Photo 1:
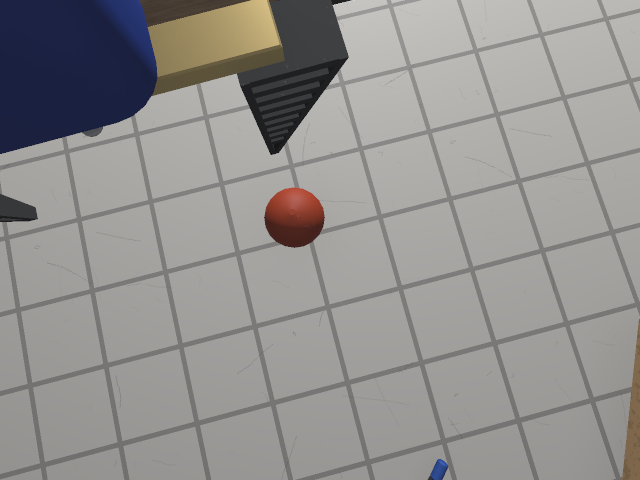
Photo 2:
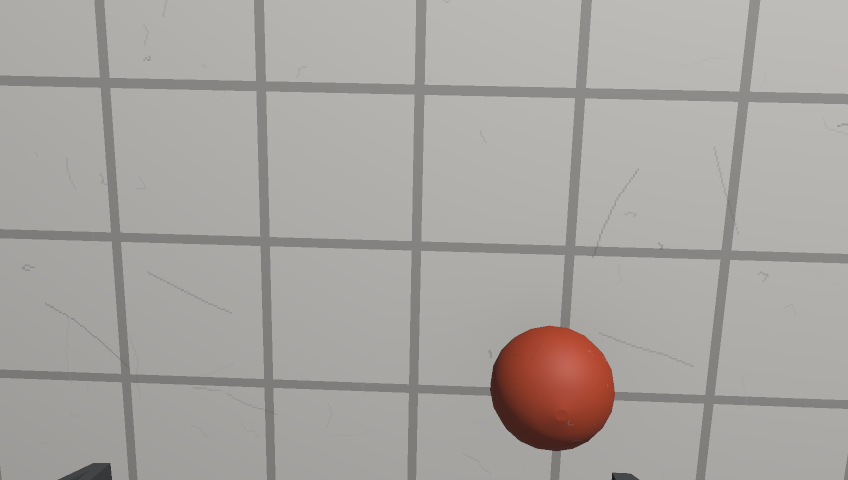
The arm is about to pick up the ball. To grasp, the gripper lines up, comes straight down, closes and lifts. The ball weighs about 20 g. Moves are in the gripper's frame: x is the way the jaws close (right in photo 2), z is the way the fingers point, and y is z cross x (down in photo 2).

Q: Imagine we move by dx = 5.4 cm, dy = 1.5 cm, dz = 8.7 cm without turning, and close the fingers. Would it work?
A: Yes.
